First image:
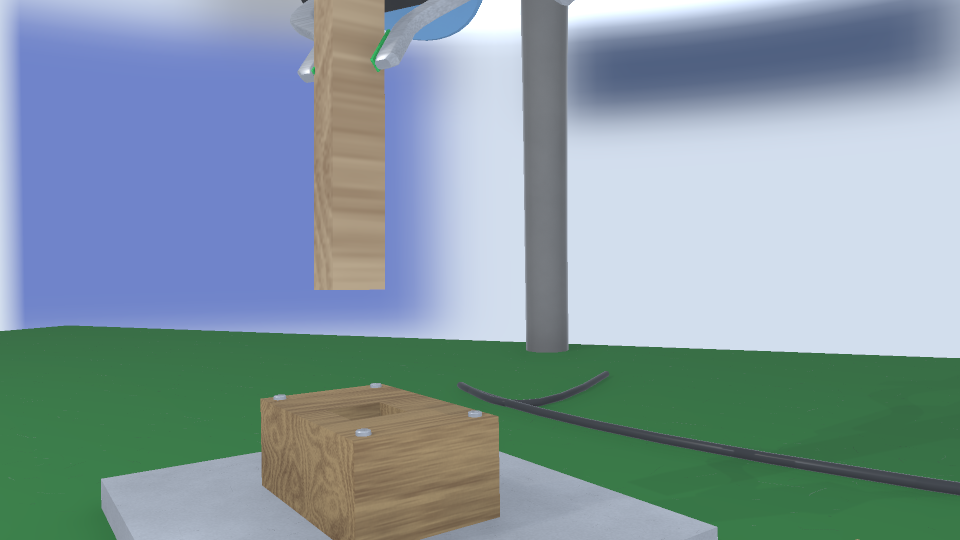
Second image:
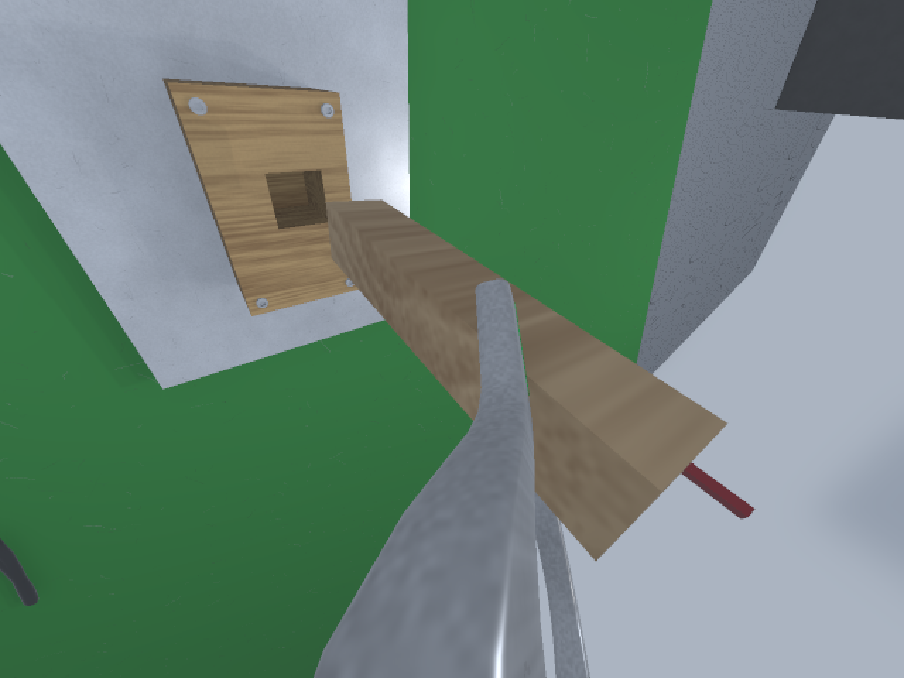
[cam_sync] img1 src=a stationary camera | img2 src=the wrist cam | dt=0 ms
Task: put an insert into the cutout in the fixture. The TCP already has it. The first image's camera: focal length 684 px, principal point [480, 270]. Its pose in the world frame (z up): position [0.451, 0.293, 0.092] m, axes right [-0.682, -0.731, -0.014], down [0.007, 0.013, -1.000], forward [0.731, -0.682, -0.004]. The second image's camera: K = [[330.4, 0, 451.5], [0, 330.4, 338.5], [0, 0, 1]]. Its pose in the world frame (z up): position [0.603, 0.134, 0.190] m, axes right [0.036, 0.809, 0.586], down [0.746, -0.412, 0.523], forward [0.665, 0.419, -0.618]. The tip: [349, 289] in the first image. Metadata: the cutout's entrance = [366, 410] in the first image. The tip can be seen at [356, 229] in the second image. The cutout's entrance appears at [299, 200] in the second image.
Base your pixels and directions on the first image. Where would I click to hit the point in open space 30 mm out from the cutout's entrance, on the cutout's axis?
[365, 322]
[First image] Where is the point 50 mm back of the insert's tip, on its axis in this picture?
[349, 140]
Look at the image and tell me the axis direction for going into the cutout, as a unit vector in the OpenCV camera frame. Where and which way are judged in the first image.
[0.01, 1.00, 0.00]
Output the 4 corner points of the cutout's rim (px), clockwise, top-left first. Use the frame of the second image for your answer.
[264, 173], [320, 170], [329, 222], [278, 229]
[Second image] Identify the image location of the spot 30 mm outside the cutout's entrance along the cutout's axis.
[326, 223]
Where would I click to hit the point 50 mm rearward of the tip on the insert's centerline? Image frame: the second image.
[438, 300]
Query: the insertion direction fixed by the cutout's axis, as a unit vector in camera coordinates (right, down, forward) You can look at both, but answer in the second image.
[-0.59, -0.52, 0.62]
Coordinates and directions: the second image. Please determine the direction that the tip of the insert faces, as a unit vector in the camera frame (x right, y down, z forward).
[-0.57, -0.54, 0.62]
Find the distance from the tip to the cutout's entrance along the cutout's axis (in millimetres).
41.4 mm
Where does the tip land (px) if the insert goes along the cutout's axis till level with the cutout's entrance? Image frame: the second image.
[314, 196]
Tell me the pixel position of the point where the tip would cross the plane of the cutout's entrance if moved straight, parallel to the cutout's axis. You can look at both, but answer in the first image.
[351, 413]
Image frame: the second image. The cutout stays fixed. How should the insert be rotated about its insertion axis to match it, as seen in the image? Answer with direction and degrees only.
counterclockwise 3.1 degrees
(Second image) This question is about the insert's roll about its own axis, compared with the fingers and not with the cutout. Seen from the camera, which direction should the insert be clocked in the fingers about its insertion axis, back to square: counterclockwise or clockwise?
counterclockwise
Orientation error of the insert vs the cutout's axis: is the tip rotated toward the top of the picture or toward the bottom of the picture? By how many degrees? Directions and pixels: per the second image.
Up, 0.8 degrees
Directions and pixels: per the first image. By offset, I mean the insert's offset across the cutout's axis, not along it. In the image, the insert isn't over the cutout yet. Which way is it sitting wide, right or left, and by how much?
Left, 5.2 mm
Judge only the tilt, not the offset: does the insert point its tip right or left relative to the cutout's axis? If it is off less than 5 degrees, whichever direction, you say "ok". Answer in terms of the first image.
ok
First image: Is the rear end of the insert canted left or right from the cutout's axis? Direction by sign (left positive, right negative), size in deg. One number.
-0.8
